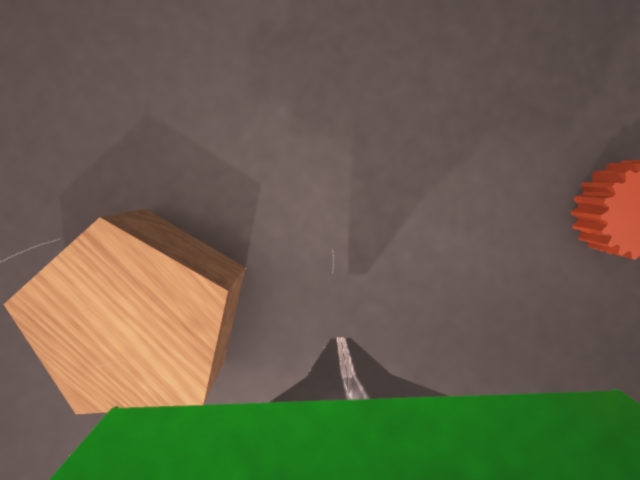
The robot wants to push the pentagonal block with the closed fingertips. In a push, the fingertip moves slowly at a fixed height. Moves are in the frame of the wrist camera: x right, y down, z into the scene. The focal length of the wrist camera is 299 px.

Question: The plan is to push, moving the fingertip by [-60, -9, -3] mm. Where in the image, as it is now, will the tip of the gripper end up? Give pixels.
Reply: [191, 329]

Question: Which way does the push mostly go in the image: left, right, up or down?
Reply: left

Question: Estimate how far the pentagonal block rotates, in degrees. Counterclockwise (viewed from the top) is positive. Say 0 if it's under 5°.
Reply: 0
